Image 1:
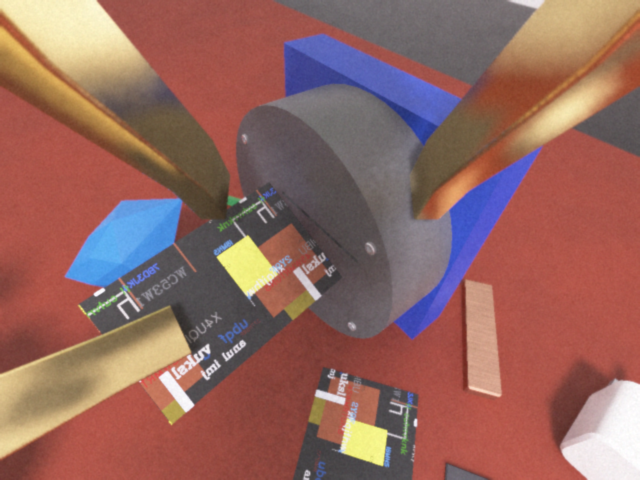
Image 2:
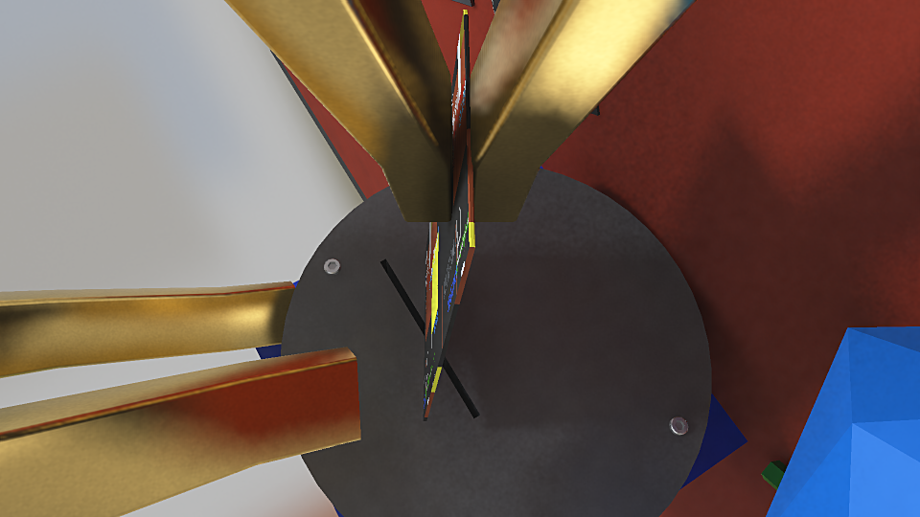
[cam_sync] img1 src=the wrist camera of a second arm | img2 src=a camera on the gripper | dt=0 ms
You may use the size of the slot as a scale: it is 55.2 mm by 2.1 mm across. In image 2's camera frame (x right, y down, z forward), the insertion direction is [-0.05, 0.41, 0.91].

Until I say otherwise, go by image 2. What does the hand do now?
Tilt the held card's tail end 5° left and 7° to the near side, pivoting on its leading end. Twist it 31° counterclockwise, as seen from its tail end. Then push it straight in.
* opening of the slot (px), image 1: (316, 224)
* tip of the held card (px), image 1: (305, 229)
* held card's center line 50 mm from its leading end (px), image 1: (211, 300)
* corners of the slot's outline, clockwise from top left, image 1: (282, 191), (357, 260), (356, 263), (282, 194)
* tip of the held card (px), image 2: (426, 327)
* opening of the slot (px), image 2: (427, 334)
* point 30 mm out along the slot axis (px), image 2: (428, 298)
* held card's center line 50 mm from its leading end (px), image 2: (445, 230)
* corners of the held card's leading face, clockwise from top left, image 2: (426, 251), (428, 251), (426, 416), (423, 416)
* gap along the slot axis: 6.4 mm
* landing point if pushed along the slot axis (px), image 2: (426, 334)
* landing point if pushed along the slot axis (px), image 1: (316, 223)
